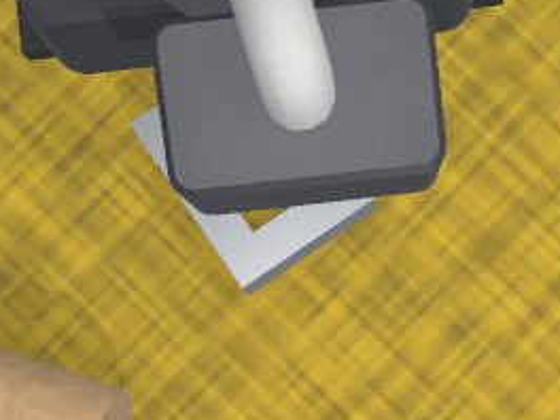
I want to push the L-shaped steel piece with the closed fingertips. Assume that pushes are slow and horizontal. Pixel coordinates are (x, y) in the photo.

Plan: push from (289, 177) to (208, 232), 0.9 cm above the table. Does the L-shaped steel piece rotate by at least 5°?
No.
